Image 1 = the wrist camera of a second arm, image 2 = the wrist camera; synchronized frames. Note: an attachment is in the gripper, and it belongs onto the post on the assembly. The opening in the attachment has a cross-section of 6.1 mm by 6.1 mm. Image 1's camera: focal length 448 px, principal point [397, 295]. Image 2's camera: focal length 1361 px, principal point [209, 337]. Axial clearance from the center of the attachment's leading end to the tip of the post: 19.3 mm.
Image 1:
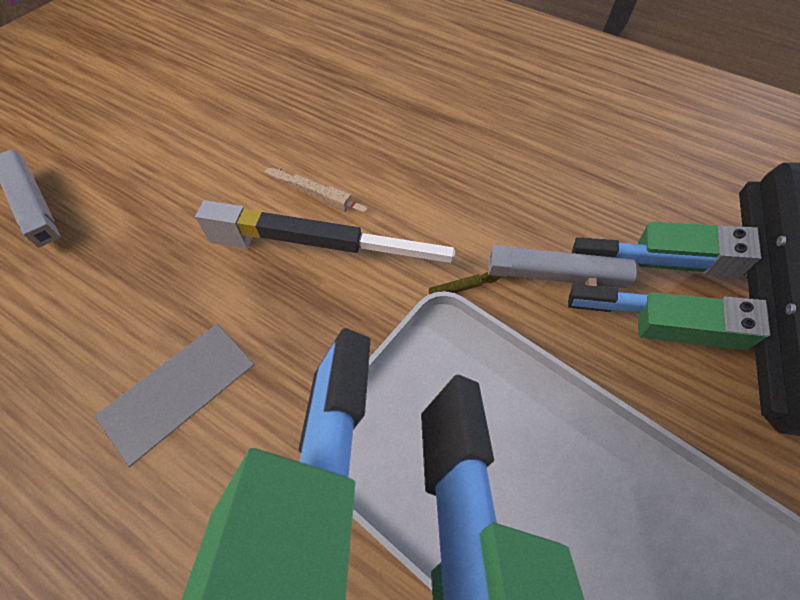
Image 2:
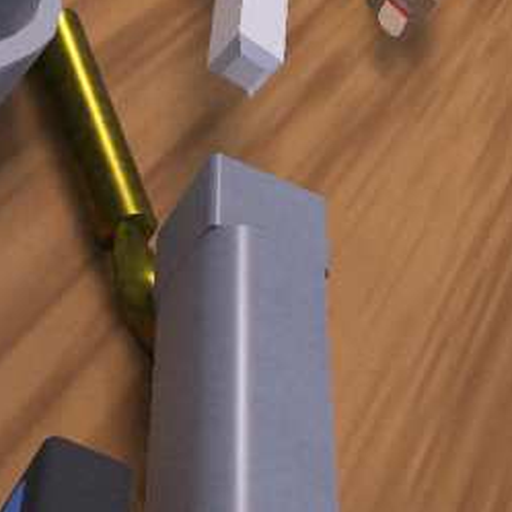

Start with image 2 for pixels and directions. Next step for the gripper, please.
Tilt the attachment's rear end 3° to the left and 2° toward the viewer, pivoting on its leading end. Twist it 8° clockwise, as seen from its rear end. Move the attachment 1 mm to the left and 4 mm toward the viewer. Then slide it straight on.

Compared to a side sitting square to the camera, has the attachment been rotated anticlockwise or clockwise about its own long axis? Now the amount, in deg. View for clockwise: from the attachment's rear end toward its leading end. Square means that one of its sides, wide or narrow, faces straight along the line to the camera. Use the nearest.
Clockwise, 29°

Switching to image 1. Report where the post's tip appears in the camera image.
[454, 255]

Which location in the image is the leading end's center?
[490, 259]

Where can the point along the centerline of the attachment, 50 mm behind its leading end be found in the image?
[585, 269]

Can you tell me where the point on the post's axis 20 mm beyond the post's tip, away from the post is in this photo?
[492, 261]

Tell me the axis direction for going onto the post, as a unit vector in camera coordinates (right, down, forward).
[-0.98, -0.17, 0.09]

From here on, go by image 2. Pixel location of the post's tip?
[244, 72]

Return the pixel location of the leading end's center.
[240, 216]

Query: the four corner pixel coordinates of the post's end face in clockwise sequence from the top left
[241, 53], [266, 70], [247, 90], [222, 74]

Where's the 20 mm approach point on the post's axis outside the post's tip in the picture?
[232, 191]

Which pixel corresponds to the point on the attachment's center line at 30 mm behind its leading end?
[239, 461]

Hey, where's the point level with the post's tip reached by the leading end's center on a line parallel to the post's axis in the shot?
[250, 101]

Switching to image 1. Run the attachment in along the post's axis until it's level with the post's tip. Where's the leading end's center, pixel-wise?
[454, 254]

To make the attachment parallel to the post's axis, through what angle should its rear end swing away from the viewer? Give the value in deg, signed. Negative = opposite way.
-2

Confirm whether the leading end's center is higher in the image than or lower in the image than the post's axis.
Higher
